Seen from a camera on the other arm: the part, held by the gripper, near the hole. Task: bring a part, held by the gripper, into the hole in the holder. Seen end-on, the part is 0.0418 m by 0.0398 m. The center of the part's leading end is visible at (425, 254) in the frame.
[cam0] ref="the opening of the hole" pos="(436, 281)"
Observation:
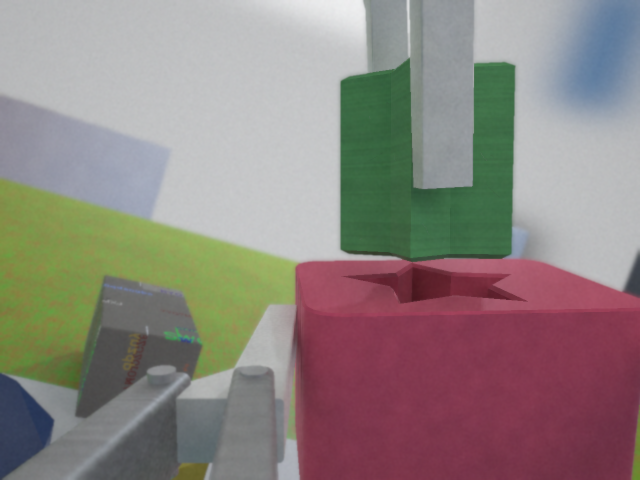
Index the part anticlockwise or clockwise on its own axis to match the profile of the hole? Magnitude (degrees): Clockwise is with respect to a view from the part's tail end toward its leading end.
clockwise, 11 degrees
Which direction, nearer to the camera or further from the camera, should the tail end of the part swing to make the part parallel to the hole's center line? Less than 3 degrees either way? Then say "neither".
nearer
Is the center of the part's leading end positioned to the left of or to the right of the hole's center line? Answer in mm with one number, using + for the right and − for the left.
-3.1
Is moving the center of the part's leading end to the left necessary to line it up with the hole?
no
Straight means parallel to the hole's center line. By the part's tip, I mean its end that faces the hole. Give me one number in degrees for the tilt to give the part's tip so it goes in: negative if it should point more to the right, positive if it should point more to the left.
+2°
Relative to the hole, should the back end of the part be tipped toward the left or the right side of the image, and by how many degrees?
Toward the right side, 2 degrees
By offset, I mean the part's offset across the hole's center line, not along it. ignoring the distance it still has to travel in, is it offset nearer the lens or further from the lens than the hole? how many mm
nearer the lens, 5.0 mm
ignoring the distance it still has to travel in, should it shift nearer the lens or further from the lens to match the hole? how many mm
further from the lens, 5.0 mm
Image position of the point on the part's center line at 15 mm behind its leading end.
(425, 196)
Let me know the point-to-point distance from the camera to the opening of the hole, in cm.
14.4 cm
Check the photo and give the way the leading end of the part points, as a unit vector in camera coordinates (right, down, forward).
[0.00, 1.00, 0.07]
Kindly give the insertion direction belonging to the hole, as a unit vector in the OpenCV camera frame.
[-0.01, 0.99, 0.15]
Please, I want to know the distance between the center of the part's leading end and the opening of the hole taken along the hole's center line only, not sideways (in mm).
8.2 mm
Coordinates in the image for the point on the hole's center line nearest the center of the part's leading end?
(437, 251)
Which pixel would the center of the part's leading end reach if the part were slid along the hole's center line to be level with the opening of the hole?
(424, 285)
